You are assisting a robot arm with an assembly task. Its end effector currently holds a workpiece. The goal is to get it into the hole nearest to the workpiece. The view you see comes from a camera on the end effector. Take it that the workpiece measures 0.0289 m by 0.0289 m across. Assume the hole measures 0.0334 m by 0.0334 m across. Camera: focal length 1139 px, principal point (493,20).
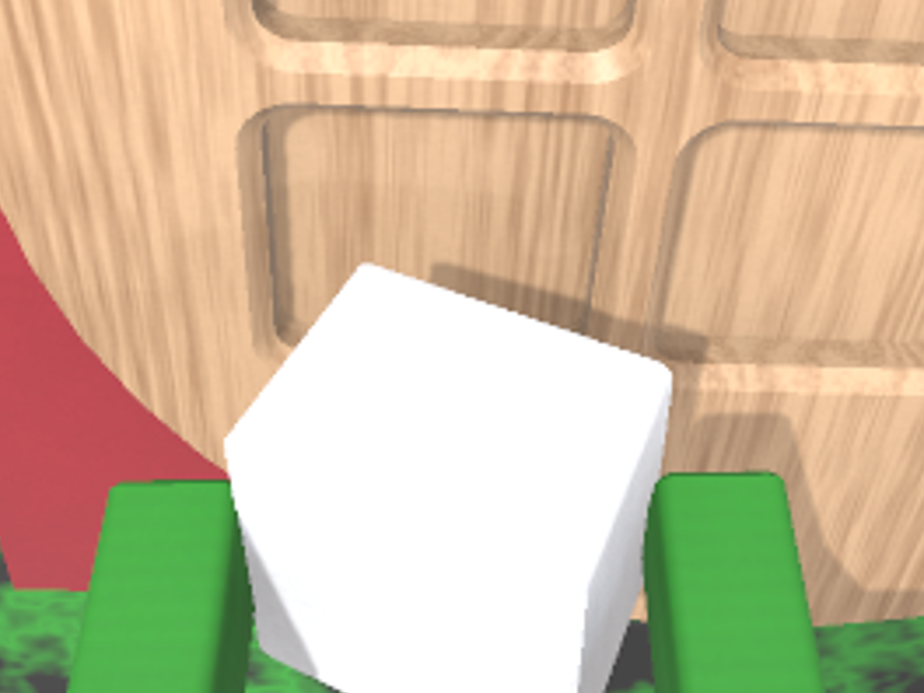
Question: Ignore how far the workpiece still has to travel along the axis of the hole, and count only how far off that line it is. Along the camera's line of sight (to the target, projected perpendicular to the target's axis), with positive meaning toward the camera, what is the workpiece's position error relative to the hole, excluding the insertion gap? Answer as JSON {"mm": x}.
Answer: {"mm": -5.1}

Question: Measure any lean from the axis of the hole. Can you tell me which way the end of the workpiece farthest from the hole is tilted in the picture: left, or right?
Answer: Left

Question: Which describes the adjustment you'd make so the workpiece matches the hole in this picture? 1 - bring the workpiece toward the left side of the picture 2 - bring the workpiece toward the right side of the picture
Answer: 1

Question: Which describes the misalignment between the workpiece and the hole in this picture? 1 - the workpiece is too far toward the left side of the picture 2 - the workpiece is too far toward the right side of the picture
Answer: 2

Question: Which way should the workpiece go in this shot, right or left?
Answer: It should go left.

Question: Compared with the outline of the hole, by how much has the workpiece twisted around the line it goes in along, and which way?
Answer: Anticlockwise, 3°.

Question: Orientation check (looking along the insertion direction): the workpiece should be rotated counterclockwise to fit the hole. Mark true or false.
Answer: False

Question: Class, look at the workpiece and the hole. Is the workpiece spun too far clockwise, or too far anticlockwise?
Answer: anticlockwise
